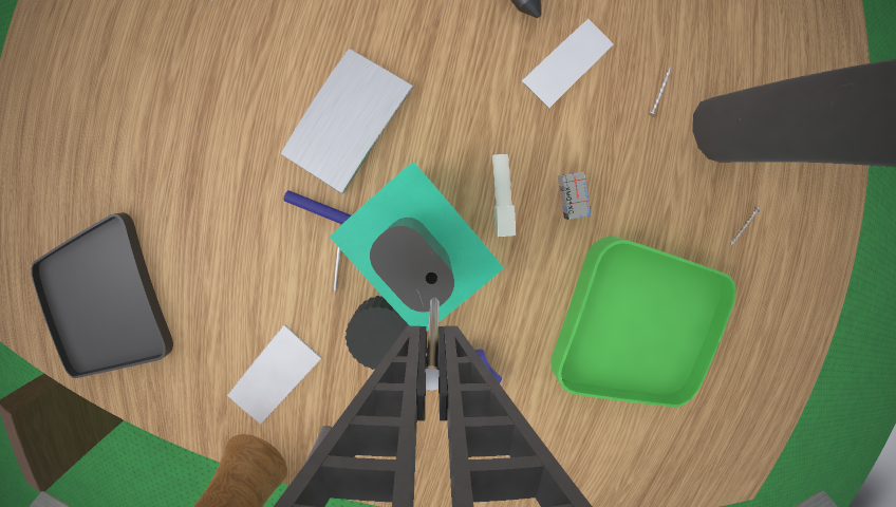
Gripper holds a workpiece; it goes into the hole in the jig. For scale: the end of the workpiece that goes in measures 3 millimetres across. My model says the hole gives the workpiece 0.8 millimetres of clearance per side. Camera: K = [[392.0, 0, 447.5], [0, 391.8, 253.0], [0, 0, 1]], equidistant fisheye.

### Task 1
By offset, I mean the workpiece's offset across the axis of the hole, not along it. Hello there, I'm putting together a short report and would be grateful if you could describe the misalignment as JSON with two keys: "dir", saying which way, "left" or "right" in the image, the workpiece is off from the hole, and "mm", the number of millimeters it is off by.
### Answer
{"dir": "right", "mm": 1.1}
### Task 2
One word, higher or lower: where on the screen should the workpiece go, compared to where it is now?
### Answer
higher
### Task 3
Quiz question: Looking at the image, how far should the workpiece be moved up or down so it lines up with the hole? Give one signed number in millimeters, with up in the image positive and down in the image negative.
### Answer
+4.5 mm
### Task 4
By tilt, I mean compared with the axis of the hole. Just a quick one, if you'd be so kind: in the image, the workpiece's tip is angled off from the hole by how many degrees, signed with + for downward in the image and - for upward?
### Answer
-7°
